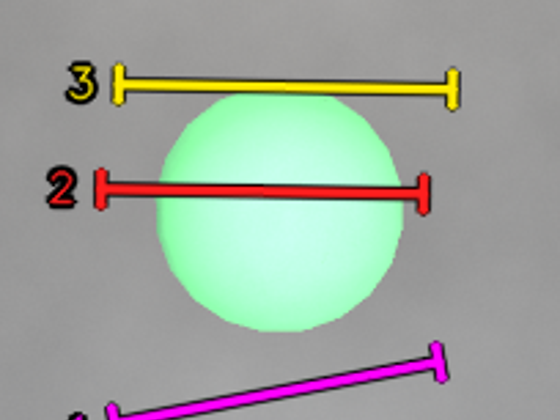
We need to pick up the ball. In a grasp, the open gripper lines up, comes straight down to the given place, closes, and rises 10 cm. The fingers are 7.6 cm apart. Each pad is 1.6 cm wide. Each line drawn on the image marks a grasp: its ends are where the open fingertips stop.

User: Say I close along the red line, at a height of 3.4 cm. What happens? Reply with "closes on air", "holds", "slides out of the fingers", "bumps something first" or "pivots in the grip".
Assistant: holds
